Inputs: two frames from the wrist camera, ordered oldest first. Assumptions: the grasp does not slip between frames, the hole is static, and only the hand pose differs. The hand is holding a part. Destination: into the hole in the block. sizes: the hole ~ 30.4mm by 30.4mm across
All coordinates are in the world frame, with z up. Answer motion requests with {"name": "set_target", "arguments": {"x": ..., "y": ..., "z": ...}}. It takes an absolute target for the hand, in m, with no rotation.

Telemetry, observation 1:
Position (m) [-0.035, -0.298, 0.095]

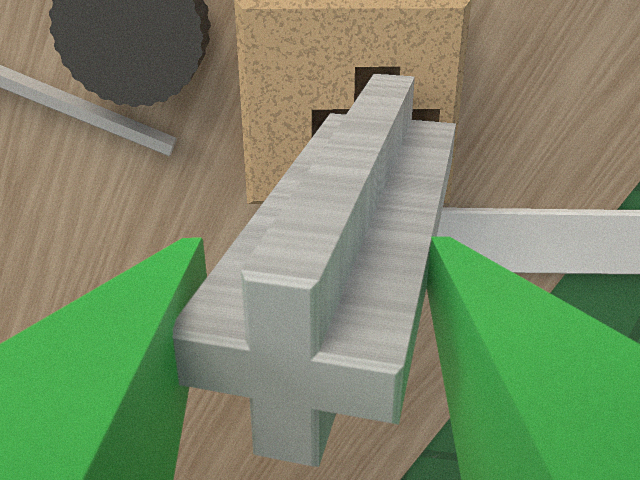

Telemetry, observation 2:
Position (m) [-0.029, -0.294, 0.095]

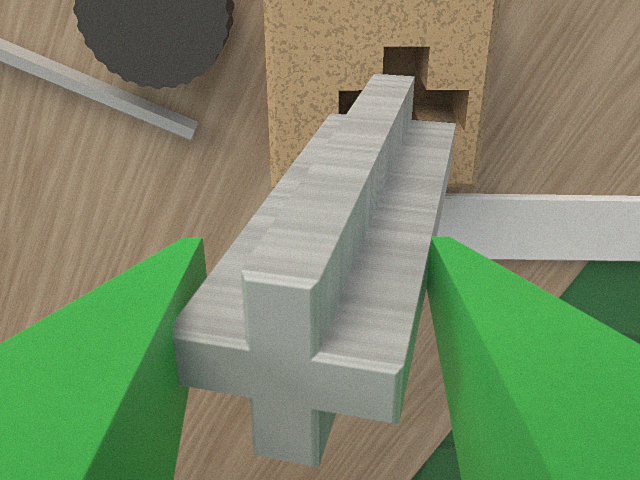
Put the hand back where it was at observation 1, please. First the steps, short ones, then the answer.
Now at [-0.029, -0.294, 0.095]
Move by [-0.006, -0.004, 0.000]
x: -0.029 - 0.006 = -0.035
y: -0.294 - 0.004 = -0.298
z: 0.095 + 0.000 = 0.095
Answer: {"name": "set_target", "arguments": {"x": -0.035, "y": -0.298, "z": 0.095}}
